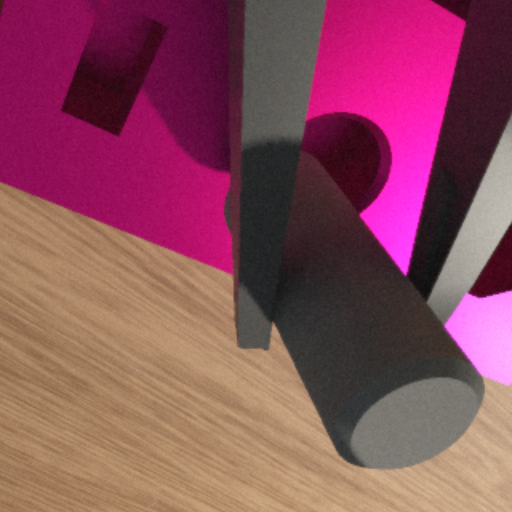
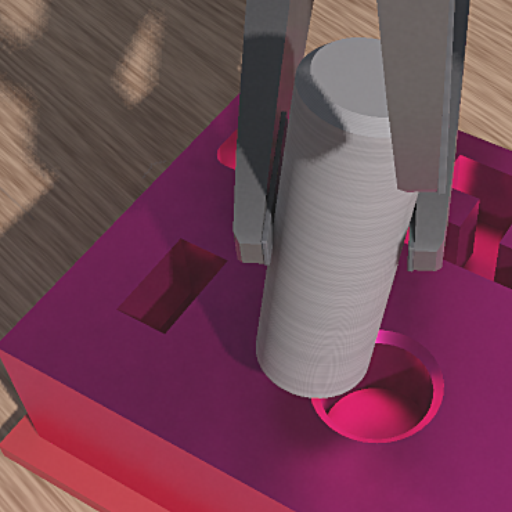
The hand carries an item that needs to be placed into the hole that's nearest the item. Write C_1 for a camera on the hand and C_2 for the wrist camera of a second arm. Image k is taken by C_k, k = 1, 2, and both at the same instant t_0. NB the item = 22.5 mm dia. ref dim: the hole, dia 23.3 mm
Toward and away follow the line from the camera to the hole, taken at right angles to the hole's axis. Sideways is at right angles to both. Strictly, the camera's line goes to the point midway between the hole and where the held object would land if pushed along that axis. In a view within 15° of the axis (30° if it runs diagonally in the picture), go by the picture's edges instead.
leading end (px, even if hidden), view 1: [273, 197]
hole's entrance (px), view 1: [327, 174]
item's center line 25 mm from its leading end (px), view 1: [312, 261]
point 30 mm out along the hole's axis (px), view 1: [354, 255]
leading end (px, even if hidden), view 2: [311, 356]
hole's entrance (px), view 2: [376, 384]
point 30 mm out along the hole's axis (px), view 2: [377, 293]
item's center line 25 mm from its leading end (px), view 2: [329, 273]
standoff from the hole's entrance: 8.7 mm
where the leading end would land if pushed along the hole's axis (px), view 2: [313, 381]
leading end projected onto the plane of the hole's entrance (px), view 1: [268, 175]
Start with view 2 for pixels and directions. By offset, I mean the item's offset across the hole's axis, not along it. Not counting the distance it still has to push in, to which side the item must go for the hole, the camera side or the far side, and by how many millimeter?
To the camera side, 1.3 mm.
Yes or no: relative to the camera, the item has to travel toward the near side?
Yes
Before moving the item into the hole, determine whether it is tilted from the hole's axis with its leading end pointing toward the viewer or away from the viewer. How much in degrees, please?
3° toward
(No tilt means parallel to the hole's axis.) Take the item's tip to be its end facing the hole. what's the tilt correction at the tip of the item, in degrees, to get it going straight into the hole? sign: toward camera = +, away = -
-3°
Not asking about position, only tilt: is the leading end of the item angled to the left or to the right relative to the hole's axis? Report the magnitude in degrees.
10° left
